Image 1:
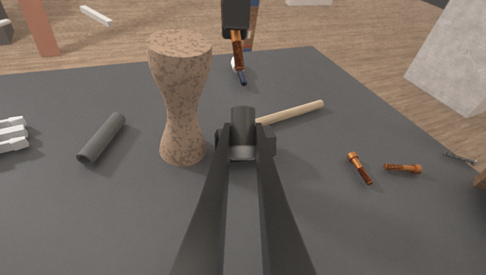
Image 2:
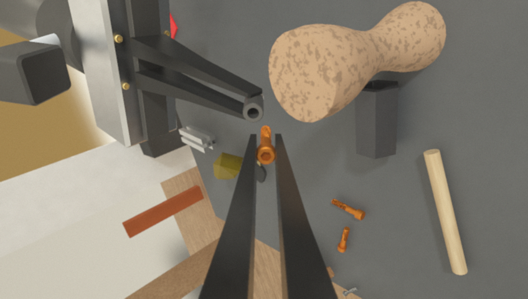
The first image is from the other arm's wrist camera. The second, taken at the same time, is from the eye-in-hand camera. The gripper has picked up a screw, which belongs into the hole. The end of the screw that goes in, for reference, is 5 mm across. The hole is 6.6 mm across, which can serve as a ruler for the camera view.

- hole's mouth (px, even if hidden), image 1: [243, 108]
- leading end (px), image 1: [239, 69]
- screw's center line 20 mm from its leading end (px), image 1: [235, 31]
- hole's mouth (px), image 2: [253, 113]
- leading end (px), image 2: [265, 130]
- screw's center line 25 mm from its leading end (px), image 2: [265, 152]
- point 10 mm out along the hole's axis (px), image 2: [252, 121]
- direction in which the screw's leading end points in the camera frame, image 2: [0.00, -0.43, 0.91]
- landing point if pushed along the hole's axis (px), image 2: [265, 111]
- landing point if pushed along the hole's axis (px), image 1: [239, 111]
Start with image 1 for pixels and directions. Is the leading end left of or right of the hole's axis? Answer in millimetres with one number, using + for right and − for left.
-1.5
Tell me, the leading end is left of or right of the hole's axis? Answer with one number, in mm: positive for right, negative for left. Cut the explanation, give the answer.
-1.5
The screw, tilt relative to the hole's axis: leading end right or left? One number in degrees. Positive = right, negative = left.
7
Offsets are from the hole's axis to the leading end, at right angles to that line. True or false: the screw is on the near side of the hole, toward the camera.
False
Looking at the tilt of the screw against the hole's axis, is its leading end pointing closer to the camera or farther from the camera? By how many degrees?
farther, 1°
